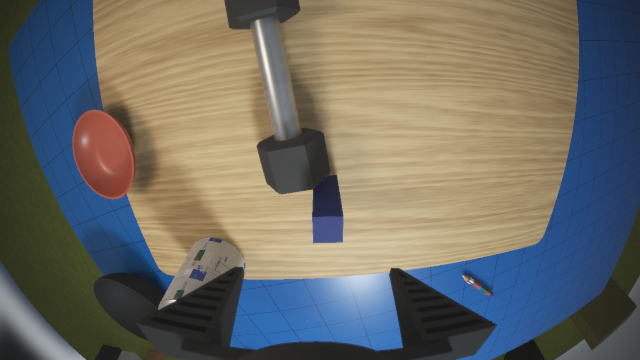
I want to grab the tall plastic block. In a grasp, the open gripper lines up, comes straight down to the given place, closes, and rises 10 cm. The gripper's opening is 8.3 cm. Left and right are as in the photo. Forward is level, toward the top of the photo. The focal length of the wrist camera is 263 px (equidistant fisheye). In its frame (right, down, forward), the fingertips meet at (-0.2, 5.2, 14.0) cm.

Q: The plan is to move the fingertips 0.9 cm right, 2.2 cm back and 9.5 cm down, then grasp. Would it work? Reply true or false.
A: true
